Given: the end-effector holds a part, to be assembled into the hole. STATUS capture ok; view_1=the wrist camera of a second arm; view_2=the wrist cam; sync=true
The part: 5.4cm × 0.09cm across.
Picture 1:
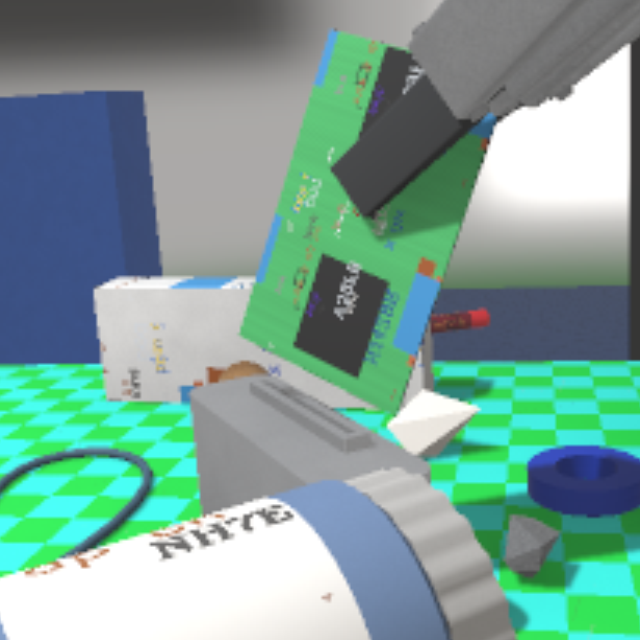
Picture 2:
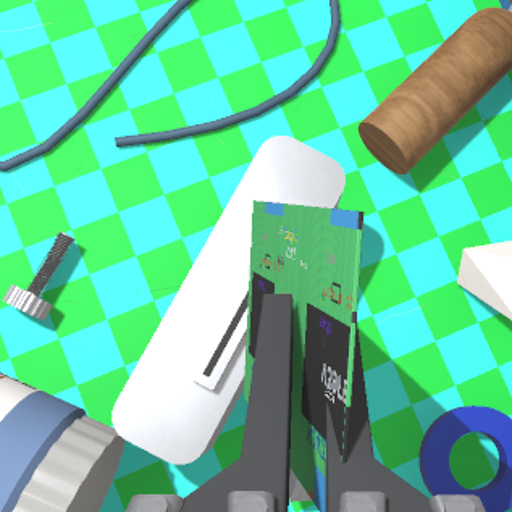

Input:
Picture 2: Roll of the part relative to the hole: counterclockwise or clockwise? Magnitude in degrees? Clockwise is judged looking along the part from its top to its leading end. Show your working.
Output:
Across its leading end, its midline runs from (245, 391) to (254, 205)
Matched to the hole, that would run from (203, 382) to (295, 218)
So it's rolled about 27° counterclockwise
=> Counterclockwise, 27°

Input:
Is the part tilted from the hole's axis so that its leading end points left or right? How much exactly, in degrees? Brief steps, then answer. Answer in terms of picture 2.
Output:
Leading end at (249, 300)
50 mm back along its center line: (295, 336)
If it were straight, that would be at (244, 263)
The difference has a component of 51.6 px right
At about 4.86 px/mm, that's 51.6 / 4.86 = 10.6 mm
Its top leans asin(10.6 / 50) = 12° that way, so its leading end points left
=> Left, 12°

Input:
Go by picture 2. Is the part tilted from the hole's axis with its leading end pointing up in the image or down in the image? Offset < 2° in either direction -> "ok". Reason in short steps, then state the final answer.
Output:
Leading end at (249, 300)
50 mm back along its center line: (295, 336)
If it were straight, that would be at (244, 263)
The difference has a component of 69.4 px down in the image
At about 4.79 px/mm, that's 69.4 / 4.79 = 14.5 mm
Its top leans asin(14.5 / 50) = 17° that way, so its leading end points up in the image
=> Up

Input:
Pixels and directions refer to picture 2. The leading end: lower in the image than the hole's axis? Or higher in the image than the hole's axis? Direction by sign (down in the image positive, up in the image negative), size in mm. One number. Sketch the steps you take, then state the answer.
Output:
Leading end at (249, 300), hole at (252, 289)
Gap along the axis ≈ 9.1 mm
Pushed straight in, it lands at (250, 305)
Its miss has a component of 15.5 px down in the image
Scale that way ≈ 3.47 px/mm
Offset = 15.5 / 3.47 = 4.5 mm
=> 4.5
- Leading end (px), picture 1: (313, 374)
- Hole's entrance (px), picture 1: (303, 404)
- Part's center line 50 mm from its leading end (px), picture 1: (371, 192)
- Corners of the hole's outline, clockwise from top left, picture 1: (261, 381), (267, 380), (355, 431), (347, 433)
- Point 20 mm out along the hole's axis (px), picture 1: (298, 331)
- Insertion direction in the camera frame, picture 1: [0.06, 0.98, 0.20]
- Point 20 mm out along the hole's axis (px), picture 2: (251, 276)
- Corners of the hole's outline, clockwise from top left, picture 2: (293, 206), (300, 210), (209, 376), (203, 373)
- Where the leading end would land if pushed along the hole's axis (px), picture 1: (315, 407)
